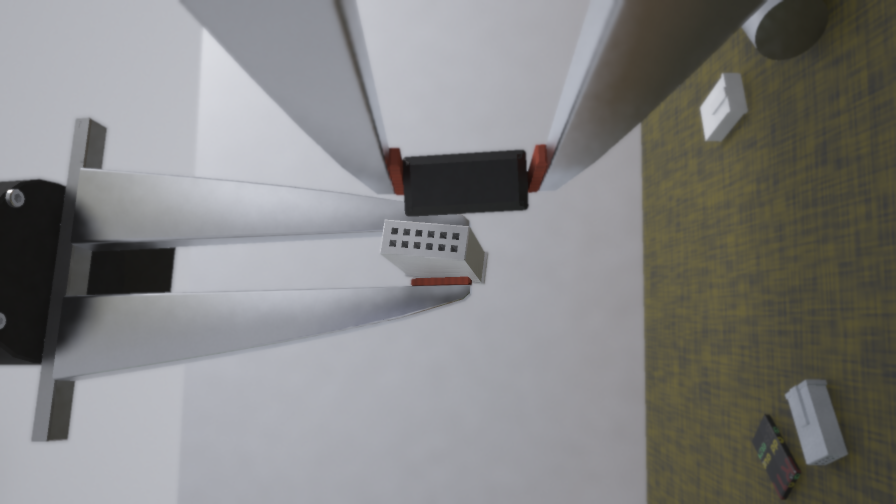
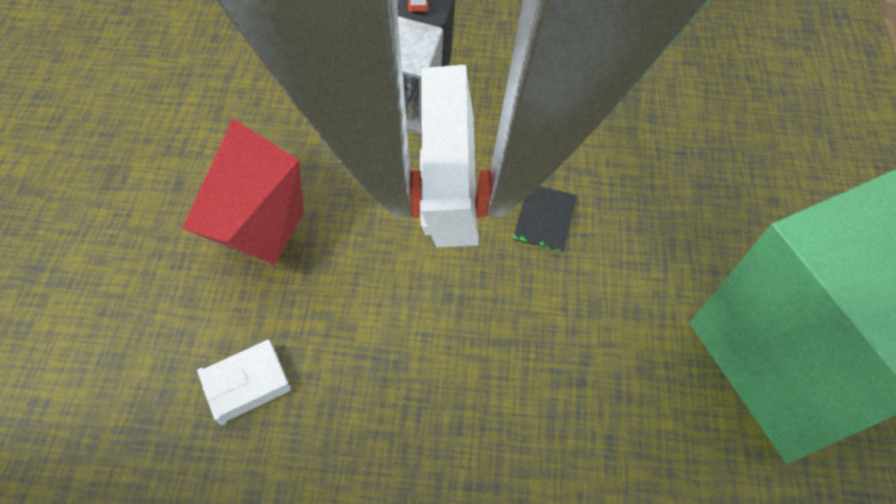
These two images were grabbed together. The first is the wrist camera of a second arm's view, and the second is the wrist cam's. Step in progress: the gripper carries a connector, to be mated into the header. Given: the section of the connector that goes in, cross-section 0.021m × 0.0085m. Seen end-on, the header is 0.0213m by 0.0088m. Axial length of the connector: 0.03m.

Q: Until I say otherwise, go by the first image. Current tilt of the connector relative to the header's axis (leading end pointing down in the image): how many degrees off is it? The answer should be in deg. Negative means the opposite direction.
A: -17
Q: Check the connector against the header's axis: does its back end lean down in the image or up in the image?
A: Down
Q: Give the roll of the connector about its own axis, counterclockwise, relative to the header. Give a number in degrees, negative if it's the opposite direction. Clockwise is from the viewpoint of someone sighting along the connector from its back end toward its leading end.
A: 8
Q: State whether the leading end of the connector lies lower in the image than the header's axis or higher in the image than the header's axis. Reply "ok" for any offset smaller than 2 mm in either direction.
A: Lower
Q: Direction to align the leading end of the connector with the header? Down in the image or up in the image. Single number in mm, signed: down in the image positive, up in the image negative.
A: -12
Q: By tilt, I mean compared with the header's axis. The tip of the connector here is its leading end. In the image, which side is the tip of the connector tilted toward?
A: Left
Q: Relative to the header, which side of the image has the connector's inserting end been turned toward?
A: Left
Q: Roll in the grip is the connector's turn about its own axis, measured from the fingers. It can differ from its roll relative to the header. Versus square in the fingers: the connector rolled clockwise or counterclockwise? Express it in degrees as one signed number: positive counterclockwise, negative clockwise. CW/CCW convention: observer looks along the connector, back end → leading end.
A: 7
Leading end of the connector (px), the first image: (424, 239)
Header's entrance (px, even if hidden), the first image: (472, 186)
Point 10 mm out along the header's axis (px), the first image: (475, 187)
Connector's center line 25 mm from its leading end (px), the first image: (443, 261)
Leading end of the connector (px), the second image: (449, 93)
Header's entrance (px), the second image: (400, 101)
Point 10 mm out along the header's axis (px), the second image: (387, 138)
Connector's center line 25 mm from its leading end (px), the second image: (451, 206)
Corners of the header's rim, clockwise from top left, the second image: (380, 68), (419, 78), (419, 131), (384, 121)
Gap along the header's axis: 3 mm
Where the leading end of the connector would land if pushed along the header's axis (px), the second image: (453, 83)
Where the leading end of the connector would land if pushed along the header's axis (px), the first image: (422, 240)
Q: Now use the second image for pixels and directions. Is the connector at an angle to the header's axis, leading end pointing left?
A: Yes
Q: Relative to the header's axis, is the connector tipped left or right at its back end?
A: Right
